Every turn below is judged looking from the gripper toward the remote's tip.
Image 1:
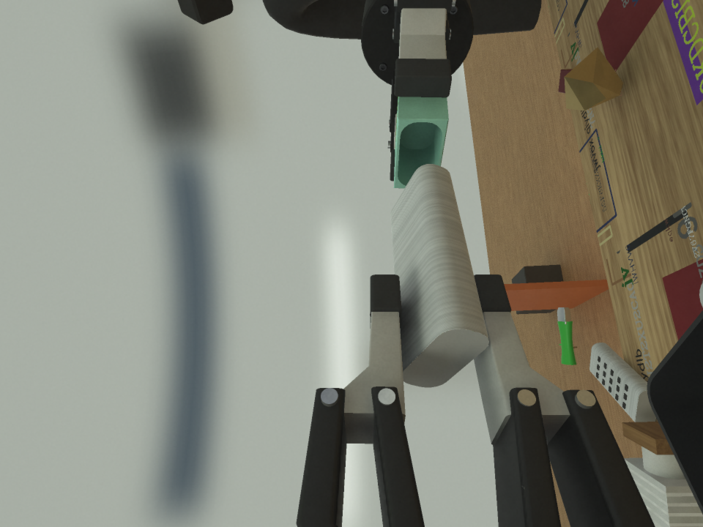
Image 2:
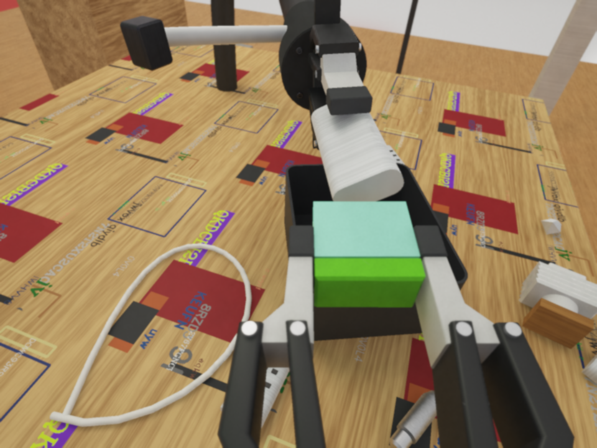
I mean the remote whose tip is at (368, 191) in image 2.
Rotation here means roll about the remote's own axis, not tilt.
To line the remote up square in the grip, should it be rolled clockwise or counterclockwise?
counterclockwise

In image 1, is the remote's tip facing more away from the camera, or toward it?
away
